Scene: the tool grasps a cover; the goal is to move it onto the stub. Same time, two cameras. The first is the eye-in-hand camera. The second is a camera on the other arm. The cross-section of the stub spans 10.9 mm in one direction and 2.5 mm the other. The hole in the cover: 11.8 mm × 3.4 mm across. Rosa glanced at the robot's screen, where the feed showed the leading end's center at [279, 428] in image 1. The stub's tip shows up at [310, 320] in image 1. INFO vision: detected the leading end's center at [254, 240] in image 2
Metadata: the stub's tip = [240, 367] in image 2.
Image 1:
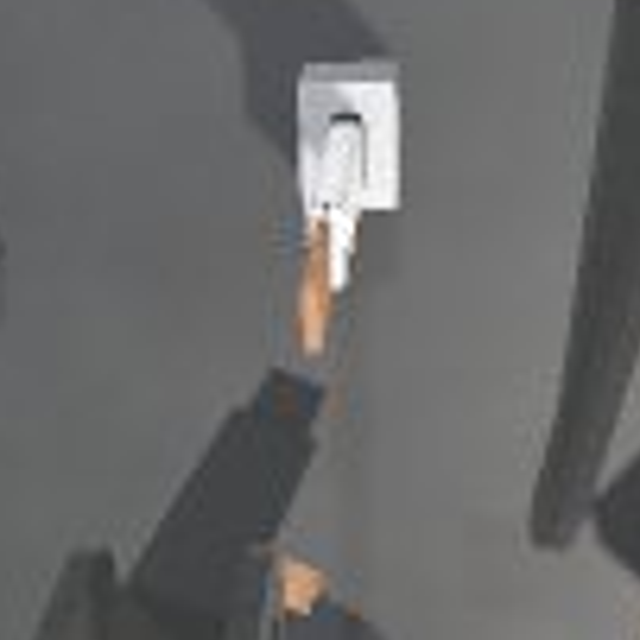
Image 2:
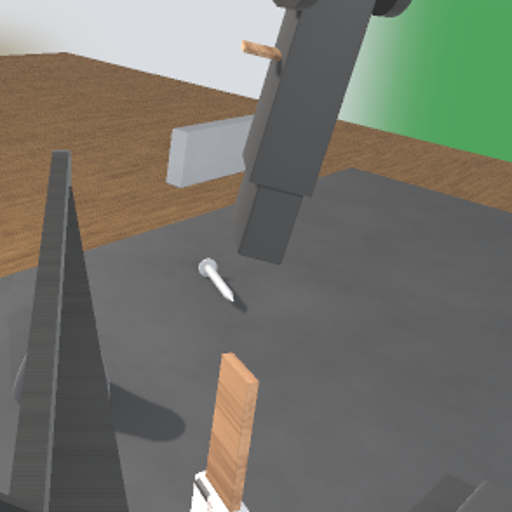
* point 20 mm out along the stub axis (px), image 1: [297, 383]
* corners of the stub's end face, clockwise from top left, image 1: [300, 287], [317, 287], [320, 351], [304, 351]
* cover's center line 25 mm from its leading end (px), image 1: [238, 505]
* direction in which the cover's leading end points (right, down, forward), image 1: [0.09, -0.38, 0.92]
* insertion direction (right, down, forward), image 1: [0.00, -0.50, 0.87]
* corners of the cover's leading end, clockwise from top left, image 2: [230, 216], [270, 226], [281, 266], [237, 255]
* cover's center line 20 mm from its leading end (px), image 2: [284, 147]
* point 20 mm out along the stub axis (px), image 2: [253, 271]
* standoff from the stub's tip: 24 mm
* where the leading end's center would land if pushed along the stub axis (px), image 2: [238, 353]
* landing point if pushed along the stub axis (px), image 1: [296, 348]
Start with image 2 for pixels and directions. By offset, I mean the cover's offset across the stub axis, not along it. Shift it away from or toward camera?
Toward
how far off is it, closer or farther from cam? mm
farther, 5 mm
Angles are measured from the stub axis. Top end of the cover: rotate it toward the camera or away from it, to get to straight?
Away
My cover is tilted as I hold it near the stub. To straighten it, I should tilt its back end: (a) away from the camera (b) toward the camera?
a
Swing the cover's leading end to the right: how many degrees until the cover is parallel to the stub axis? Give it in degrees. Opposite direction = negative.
9
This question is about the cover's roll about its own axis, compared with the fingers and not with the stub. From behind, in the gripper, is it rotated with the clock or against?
with
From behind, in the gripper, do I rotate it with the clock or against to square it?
against
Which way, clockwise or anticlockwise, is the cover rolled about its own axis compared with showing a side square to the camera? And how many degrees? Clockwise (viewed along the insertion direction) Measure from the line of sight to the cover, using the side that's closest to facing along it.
13° anticlockwise
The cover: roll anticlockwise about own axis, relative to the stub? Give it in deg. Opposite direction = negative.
-22
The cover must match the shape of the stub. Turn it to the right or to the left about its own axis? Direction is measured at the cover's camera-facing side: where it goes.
right
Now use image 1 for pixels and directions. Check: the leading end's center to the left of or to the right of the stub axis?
left
